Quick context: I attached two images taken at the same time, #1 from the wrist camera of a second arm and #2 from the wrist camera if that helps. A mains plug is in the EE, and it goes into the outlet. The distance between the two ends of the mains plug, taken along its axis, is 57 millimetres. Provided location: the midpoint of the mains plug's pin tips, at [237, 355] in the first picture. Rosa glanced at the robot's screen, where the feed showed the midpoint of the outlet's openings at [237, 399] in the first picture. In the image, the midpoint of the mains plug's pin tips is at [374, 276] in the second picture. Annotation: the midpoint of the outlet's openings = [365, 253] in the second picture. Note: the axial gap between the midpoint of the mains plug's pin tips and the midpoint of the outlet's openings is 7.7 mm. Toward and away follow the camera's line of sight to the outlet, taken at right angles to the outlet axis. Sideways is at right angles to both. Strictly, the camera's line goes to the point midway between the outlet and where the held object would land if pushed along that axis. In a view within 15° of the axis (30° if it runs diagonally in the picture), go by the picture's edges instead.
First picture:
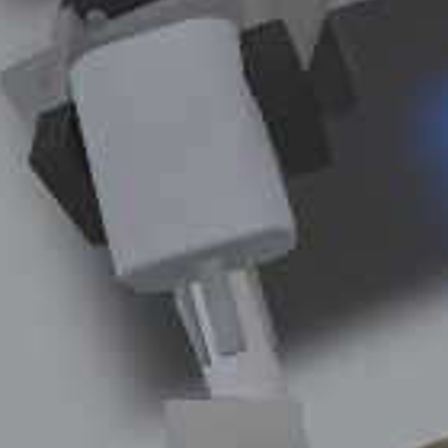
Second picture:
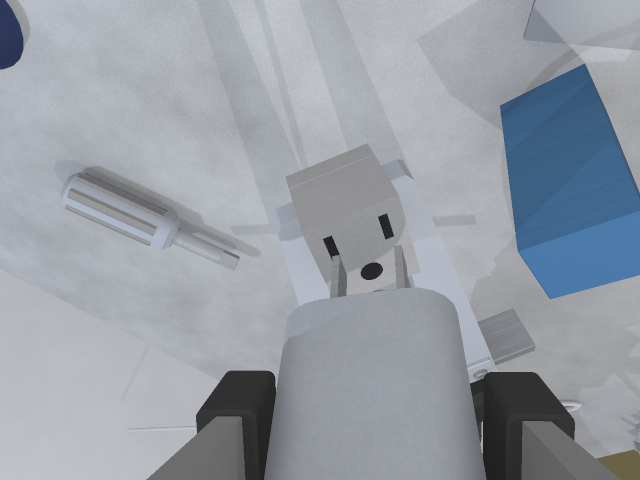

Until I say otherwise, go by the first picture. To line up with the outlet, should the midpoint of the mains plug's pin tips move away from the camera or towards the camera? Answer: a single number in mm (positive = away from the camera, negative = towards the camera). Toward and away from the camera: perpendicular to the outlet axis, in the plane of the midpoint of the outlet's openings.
0.2
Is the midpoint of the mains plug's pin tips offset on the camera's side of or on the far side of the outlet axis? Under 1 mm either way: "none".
none
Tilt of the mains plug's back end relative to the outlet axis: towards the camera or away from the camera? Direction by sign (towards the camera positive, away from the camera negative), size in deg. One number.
-1
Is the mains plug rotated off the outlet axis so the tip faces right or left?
right
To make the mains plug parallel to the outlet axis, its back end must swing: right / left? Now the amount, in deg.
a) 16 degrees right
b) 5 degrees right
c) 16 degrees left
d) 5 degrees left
a
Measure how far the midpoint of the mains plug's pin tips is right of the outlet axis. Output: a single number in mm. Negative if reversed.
-0.1
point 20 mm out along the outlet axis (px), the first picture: [238, 284]
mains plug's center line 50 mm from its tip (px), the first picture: [166, 94]
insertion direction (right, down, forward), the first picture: [0.00, 1.00, -0.03]
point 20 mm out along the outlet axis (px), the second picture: [393, 317]
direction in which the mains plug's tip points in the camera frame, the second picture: [0.06, -0.67, 0.74]
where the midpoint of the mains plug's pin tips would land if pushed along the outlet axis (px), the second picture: [365, 254]
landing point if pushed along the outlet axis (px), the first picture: [237, 399]
